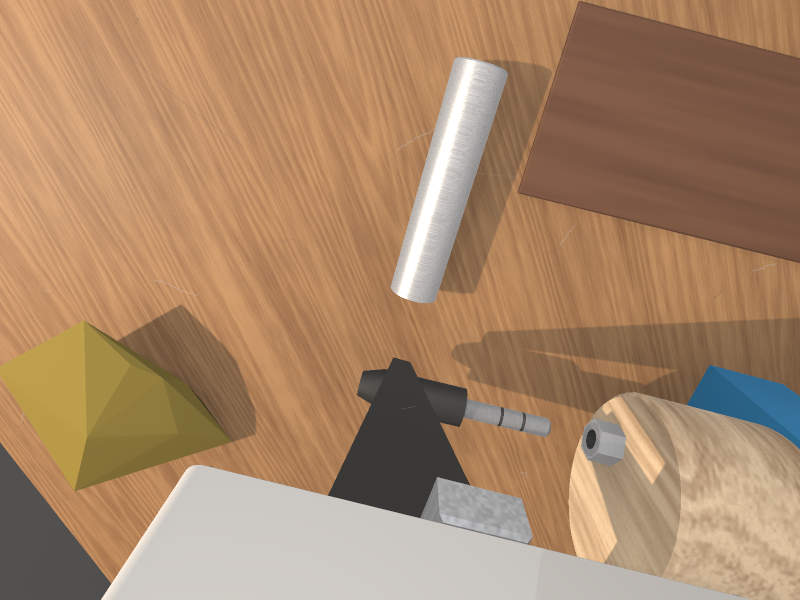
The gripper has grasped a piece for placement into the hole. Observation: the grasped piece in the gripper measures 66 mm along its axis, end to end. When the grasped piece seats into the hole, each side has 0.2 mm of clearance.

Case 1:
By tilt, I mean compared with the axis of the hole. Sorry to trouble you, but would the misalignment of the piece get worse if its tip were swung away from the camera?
No
